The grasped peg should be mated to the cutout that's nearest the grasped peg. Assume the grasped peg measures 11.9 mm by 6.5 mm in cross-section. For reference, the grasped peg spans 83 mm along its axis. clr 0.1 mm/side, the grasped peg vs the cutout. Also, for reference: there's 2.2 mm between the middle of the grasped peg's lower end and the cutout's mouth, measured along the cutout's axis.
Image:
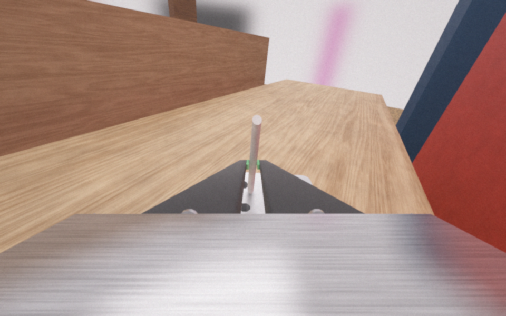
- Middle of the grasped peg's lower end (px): (250, 188)
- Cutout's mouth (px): (244, 184)
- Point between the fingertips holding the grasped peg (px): (252, 161)
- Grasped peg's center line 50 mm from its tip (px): (253, 153)
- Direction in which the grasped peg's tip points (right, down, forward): [-0.06, 0.69, 0.72]
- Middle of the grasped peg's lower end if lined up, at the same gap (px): (244, 183)
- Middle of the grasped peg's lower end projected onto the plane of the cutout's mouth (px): (250, 190)
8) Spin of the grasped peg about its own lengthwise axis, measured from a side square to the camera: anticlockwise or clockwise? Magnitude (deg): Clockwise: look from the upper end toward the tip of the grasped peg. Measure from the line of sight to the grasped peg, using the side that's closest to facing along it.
Unclear from this view: probably between 4 deg clockwise and 28 deg anticlockwise. A closer look or another angle would help.
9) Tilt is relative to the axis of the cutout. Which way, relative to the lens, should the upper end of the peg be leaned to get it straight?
Away from the lens
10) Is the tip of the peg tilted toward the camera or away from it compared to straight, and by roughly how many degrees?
Away from the camera, 15°
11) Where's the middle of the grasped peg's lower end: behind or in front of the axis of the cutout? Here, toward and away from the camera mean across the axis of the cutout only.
In front
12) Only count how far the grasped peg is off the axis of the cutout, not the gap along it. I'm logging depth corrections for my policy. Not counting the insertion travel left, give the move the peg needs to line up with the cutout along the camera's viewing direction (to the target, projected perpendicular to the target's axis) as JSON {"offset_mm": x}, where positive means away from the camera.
{"offset_mm": 8}
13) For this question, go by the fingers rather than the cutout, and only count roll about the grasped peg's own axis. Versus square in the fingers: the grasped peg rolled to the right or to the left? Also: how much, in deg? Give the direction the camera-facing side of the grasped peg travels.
Can't tell exactly from this view: somewhere between 14 deg left and 18 deg right. I'd look again from closer, or from another side.
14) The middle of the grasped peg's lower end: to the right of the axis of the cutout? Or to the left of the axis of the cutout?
Right
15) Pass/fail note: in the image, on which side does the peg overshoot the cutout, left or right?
Right
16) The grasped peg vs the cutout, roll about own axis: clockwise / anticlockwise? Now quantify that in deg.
Can't tell exactly from this view: probably between 9 deg clockwise and 24 deg anticlockwise. I'd look again from closer, or from another side.
